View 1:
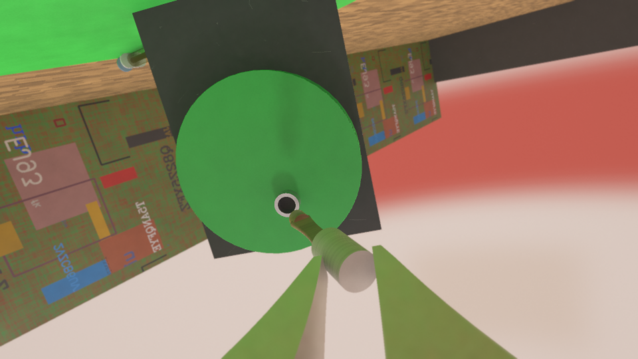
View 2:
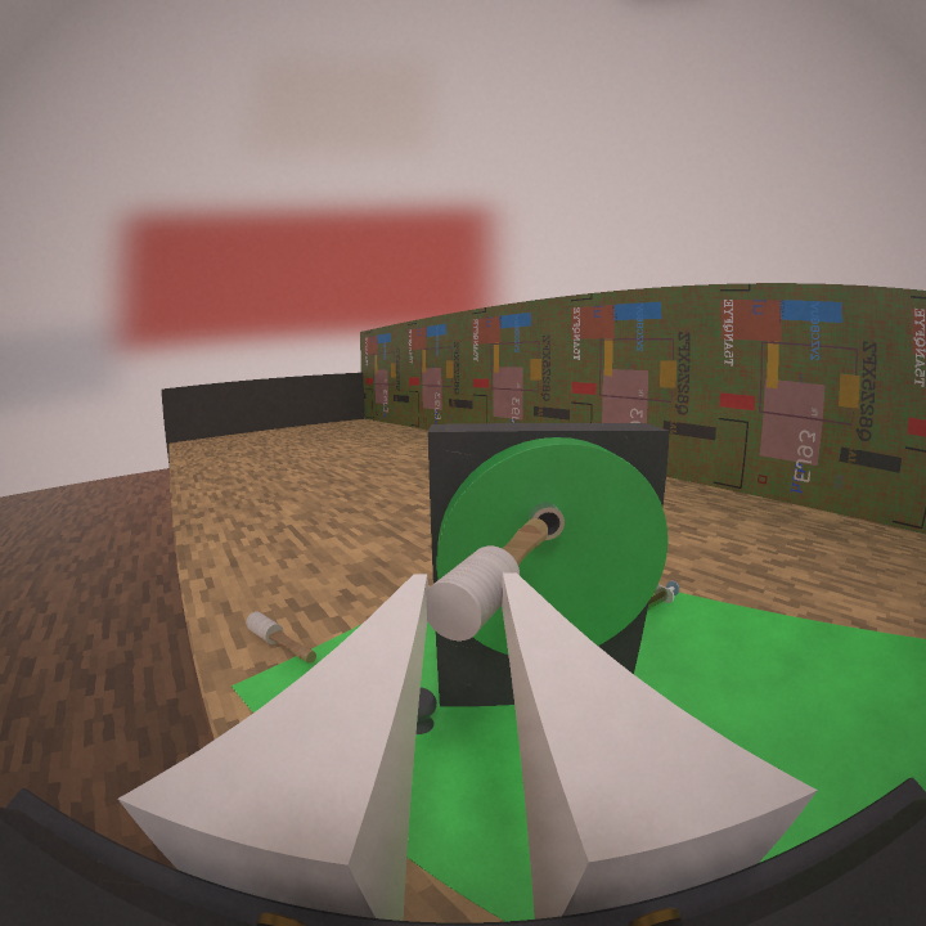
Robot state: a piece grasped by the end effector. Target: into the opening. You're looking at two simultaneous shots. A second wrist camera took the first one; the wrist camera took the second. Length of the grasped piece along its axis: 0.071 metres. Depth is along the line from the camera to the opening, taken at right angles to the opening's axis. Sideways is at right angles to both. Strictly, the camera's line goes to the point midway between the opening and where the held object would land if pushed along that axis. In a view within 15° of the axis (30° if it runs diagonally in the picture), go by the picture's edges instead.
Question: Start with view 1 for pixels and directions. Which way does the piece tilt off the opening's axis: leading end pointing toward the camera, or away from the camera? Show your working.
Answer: Leading end at [296, 217]
50 mm back along its center line: [335, 251]
If it were straight, that would be at [279, 262]
The difference has a component of 26.1 px toward the camera
At about 2.15 px/mm, that's 26.1 / 2.15 = 12.1 mm
Its tail end leans asin(12.1 / 50) = 14° that way, so its leading end points away from the camera
=> Away
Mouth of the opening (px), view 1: [286, 205]
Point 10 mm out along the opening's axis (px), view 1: [283, 211]
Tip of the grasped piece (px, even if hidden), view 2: [536, 529]
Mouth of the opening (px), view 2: [547, 523]
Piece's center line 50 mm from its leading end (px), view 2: [484, 580]
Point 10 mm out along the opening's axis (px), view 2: [552, 532]
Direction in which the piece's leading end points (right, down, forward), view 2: [0.45, -0.16, 0.88]
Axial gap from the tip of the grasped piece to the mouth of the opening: 14.8 mm
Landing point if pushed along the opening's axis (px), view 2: [530, 517]
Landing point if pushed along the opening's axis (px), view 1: [300, 208]

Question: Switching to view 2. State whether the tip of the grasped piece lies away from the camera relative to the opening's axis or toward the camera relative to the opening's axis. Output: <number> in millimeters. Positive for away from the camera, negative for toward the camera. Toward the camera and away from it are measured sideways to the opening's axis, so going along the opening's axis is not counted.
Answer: -6.5

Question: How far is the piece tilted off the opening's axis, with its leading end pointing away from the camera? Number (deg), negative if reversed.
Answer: 16

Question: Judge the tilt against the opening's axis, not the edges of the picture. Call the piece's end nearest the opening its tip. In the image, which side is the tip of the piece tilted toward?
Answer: Right

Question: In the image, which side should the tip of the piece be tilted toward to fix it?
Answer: Left
